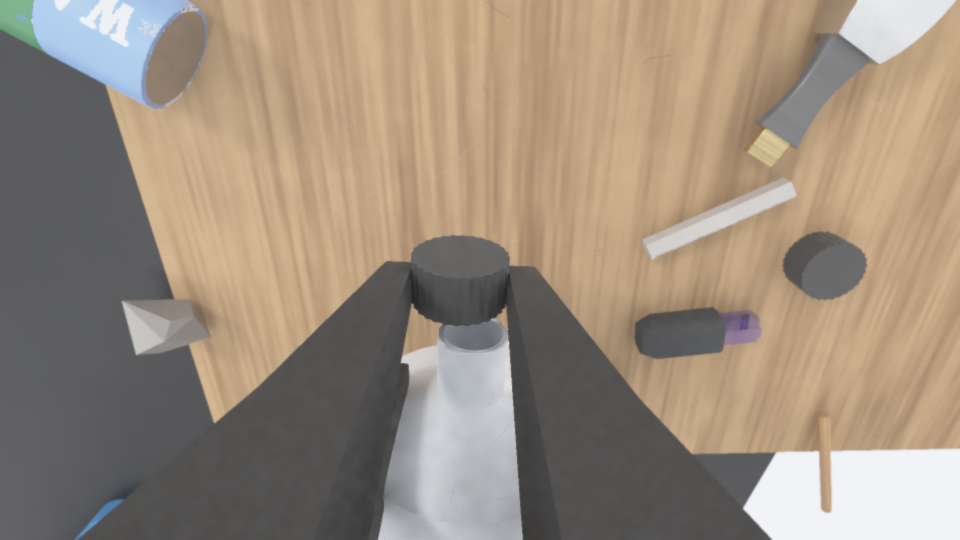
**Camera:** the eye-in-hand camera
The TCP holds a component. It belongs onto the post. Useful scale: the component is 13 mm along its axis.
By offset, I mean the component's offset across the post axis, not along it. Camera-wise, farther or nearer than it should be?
Farther
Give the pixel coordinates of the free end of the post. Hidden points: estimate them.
[473, 332]
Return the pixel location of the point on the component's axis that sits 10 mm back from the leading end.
[460, 264]
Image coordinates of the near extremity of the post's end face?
[473, 354]
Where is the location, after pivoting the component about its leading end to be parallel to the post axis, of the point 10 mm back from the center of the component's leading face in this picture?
[460, 264]
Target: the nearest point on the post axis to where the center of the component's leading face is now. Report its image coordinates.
[474, 306]
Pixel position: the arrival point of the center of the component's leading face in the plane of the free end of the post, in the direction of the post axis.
[458, 325]
